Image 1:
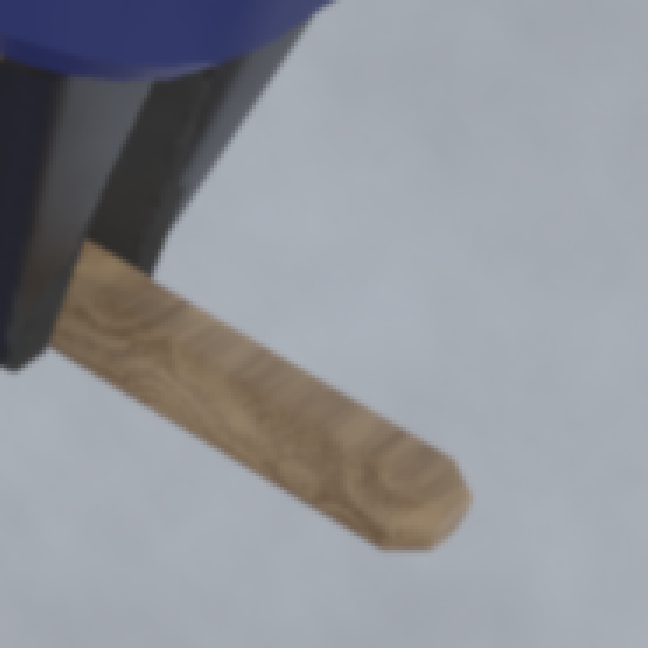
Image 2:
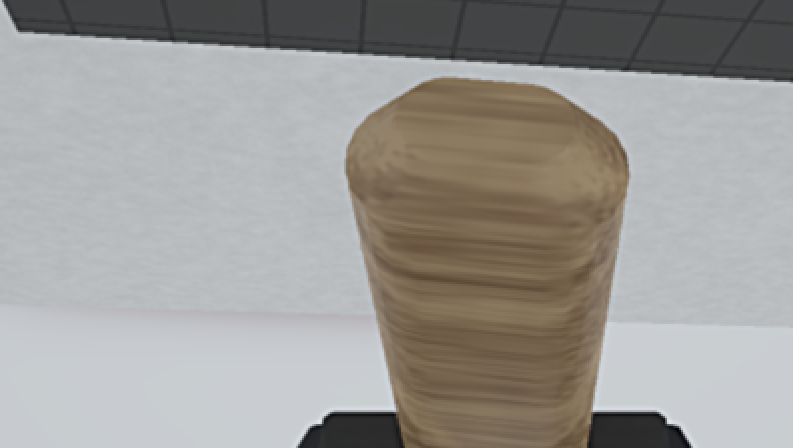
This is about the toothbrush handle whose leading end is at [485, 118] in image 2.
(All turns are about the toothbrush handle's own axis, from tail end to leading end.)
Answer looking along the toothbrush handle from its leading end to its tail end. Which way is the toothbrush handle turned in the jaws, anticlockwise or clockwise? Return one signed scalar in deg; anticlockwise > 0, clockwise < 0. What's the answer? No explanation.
-6

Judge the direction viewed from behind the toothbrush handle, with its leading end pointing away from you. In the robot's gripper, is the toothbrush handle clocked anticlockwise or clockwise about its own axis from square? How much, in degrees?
Anticlockwise, 6°

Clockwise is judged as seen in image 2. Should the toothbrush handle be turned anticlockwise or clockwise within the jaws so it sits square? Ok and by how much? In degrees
Anticlockwise, 6°

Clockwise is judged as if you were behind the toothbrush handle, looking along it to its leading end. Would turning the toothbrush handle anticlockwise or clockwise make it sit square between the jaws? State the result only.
Clockwise
